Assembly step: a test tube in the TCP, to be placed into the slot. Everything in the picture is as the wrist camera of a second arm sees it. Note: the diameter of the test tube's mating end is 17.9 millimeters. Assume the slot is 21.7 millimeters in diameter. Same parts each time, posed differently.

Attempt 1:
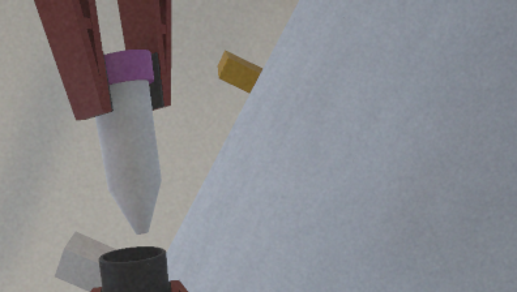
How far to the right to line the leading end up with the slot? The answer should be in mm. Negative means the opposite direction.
-4
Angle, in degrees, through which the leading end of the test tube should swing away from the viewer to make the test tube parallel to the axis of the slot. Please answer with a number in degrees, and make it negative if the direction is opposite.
0

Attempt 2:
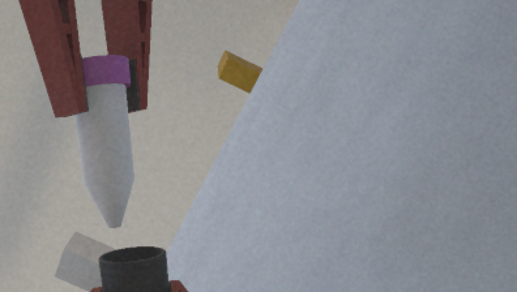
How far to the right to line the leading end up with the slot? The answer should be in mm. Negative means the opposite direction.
5
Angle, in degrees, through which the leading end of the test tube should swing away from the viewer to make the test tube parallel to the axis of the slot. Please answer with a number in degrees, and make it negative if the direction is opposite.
0

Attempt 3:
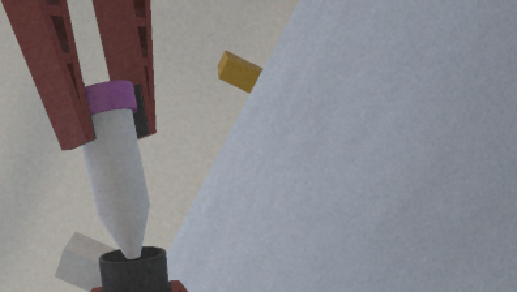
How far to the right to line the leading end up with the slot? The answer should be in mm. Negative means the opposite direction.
0
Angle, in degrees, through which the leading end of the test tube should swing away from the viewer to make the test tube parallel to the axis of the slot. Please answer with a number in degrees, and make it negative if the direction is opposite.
5

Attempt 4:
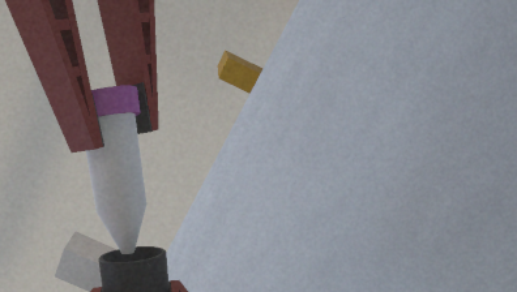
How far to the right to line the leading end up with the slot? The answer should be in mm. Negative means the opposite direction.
1
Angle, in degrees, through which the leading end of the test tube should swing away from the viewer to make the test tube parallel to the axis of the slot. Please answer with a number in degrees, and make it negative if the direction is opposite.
2

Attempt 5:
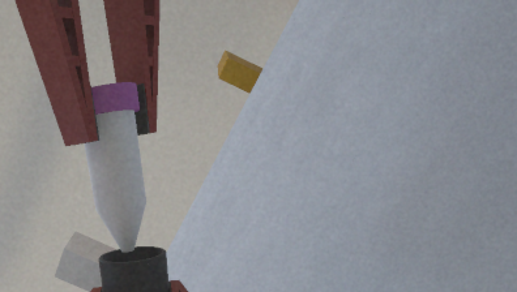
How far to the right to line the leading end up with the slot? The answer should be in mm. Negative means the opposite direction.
1
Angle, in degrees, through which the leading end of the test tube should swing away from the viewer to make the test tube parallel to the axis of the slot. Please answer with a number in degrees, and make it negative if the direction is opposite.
0

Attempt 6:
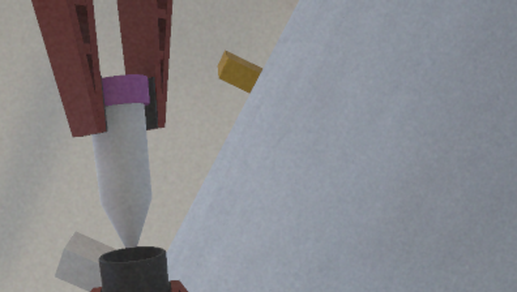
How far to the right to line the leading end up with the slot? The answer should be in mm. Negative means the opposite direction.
0
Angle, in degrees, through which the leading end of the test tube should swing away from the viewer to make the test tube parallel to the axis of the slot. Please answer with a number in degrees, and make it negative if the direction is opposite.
0

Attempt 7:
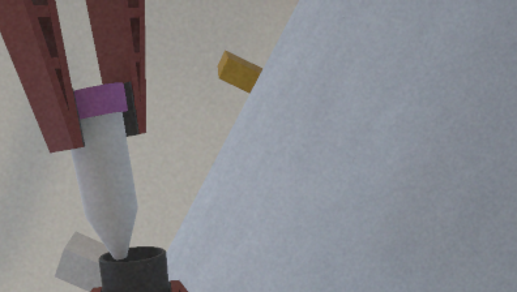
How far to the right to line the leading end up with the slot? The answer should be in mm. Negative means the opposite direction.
4
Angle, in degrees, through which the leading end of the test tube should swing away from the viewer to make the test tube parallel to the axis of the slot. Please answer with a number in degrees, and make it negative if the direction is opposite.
-3

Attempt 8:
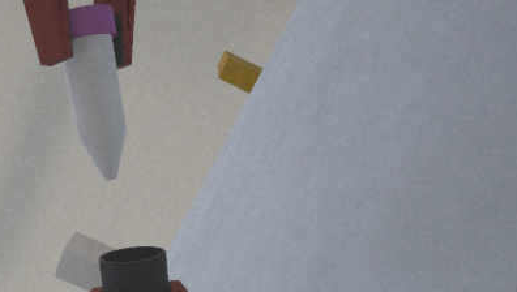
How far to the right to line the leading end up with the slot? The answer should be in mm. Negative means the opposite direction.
5
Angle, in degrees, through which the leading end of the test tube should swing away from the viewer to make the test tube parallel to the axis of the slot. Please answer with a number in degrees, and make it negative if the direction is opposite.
-4
